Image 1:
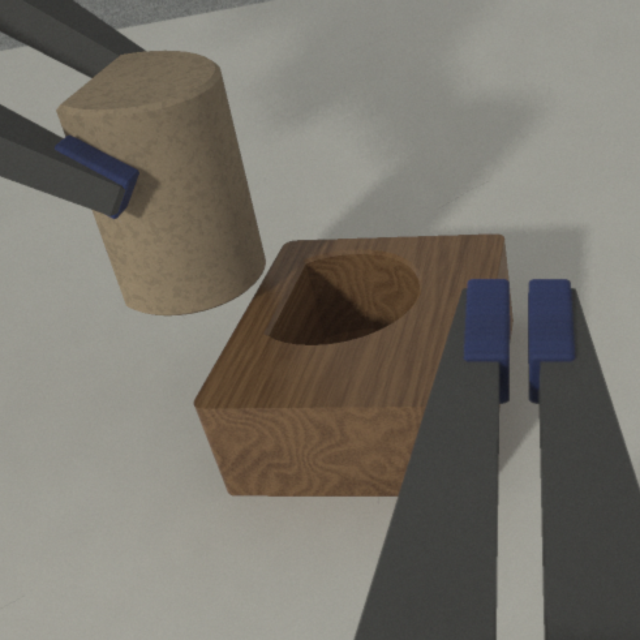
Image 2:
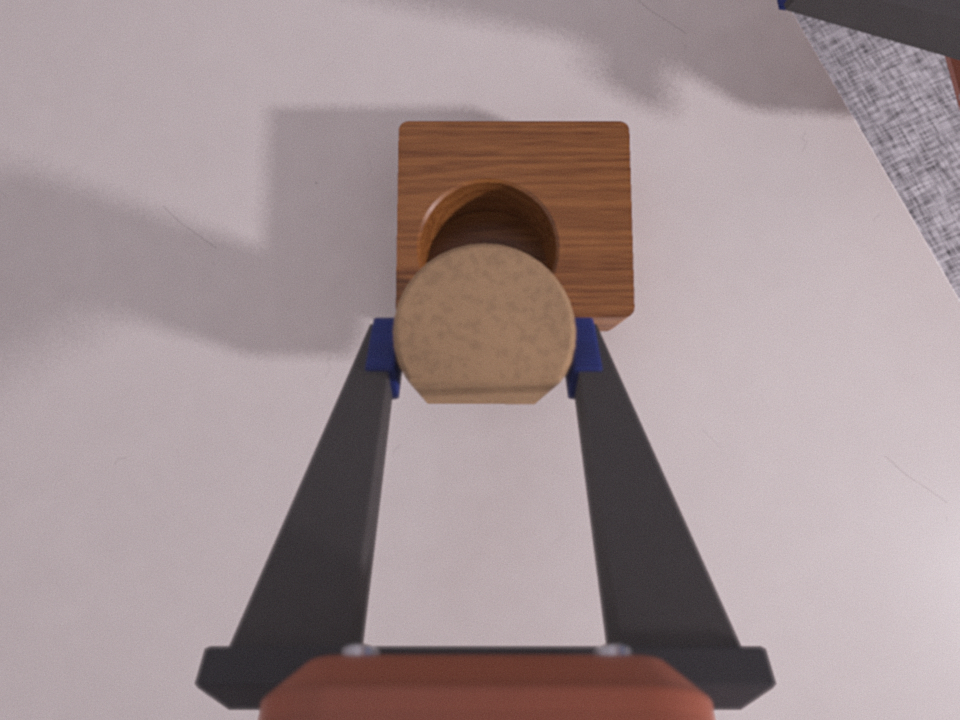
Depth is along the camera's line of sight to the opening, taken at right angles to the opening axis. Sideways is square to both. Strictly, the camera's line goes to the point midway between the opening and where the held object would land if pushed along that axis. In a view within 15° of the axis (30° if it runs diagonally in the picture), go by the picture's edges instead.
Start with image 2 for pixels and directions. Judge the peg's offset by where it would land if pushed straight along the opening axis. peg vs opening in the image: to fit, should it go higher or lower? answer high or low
high

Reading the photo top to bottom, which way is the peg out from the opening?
Toward the bottom

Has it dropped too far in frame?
Yes

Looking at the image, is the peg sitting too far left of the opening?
Yes

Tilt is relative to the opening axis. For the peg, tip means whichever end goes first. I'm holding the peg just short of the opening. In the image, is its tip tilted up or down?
Down

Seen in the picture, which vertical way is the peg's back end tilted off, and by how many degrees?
Up, 3°
